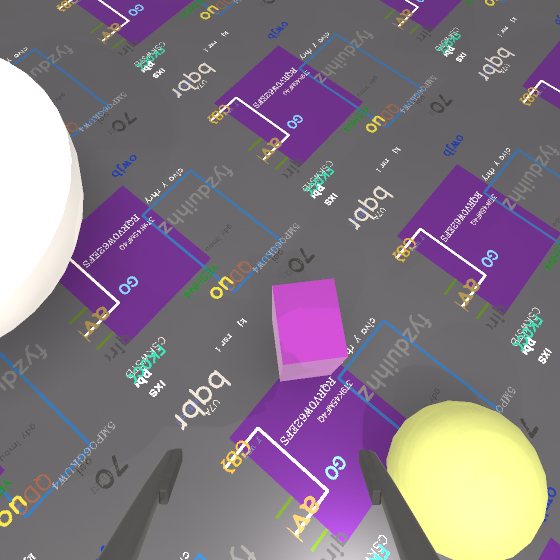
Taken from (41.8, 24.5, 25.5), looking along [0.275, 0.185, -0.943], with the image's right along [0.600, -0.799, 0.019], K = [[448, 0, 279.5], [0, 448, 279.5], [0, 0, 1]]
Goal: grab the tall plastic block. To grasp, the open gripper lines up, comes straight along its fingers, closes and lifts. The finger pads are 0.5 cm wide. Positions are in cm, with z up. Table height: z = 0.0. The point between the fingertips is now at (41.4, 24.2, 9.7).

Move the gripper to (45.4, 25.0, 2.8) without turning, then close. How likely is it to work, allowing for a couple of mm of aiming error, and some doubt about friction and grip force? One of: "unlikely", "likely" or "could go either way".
could go either way

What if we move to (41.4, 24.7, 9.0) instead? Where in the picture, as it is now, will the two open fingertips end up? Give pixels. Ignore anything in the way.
(173, 443) and (341, 444)

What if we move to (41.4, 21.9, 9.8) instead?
(234, 499) and (417, 500)

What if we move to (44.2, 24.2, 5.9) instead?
(242, 394) and (378, 395)

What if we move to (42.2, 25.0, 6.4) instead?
(196, 419) and (338, 420)

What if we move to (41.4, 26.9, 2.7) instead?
(166, 412) and (285, 413)

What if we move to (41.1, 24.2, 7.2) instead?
(189, 458) and (342, 459)
